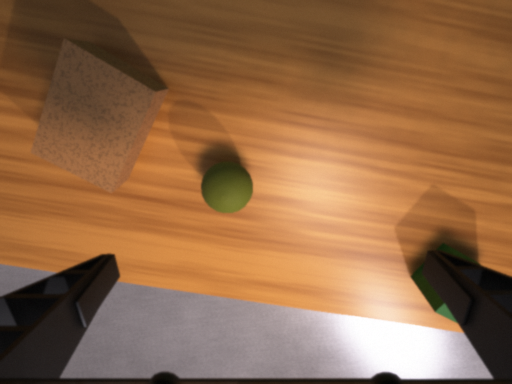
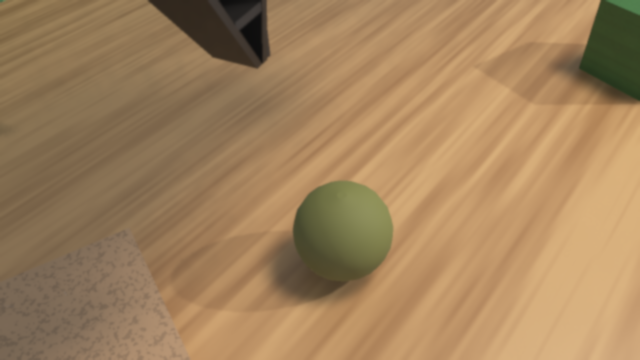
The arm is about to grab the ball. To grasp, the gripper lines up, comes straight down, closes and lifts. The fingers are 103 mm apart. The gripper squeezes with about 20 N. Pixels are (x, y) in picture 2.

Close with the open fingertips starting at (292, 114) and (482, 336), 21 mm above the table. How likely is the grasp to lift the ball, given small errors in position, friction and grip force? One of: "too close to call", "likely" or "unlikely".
too close to call
